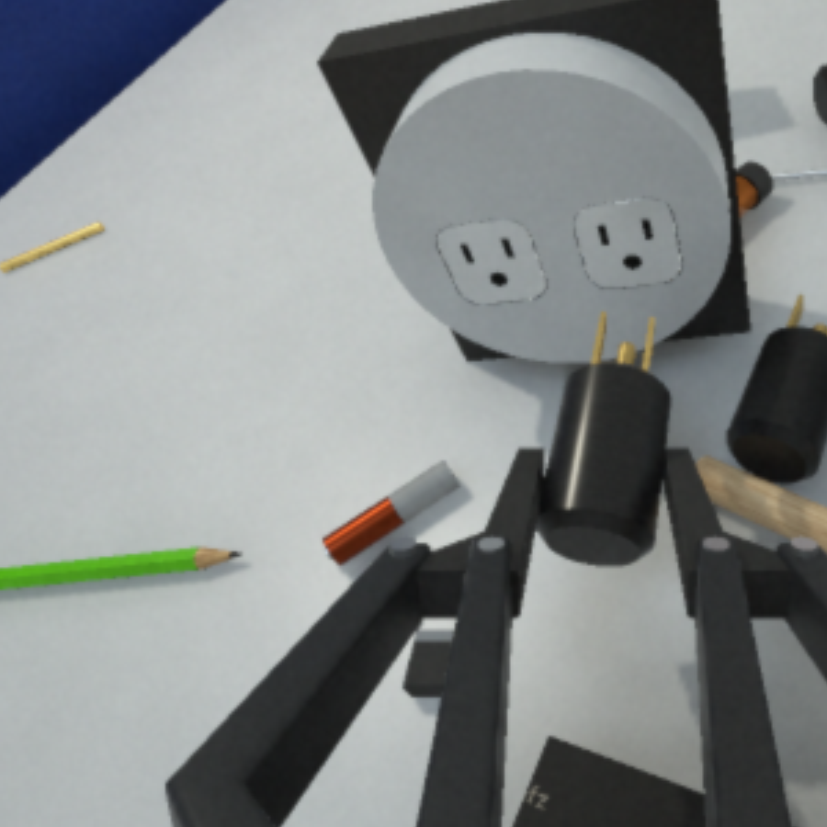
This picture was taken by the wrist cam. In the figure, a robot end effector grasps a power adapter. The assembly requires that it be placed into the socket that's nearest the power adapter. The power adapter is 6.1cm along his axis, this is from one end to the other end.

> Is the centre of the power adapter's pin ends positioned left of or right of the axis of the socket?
Right
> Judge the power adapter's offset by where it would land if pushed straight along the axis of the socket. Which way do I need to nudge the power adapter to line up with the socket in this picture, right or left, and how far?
Left, 1 mm
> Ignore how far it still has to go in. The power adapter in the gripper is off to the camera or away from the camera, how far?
Away from the camera, 6 mm.
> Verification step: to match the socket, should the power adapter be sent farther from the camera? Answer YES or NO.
NO
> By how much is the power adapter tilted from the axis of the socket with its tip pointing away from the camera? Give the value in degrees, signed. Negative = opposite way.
-8
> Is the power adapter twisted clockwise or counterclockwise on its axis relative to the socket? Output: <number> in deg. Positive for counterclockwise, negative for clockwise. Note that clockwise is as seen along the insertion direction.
-12
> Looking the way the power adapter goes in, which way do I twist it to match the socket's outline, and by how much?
Counterclockwise, 12°
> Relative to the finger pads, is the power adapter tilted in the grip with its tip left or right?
Right
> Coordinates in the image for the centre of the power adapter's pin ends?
(627, 333)
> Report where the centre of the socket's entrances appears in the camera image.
(628, 246)
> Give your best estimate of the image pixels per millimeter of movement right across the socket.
3.5
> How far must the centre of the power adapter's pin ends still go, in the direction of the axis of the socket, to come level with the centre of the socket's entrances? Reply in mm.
30 mm
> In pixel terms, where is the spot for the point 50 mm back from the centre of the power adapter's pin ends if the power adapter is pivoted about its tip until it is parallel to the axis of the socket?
(618, 491)
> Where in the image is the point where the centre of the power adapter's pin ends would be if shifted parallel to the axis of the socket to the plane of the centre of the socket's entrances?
(632, 262)
